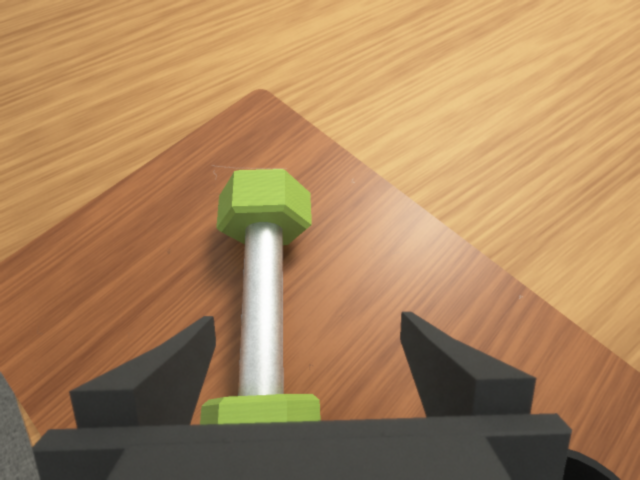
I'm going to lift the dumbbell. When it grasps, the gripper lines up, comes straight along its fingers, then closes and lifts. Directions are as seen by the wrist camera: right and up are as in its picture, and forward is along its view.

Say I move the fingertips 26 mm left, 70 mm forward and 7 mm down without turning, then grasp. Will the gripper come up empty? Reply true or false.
false
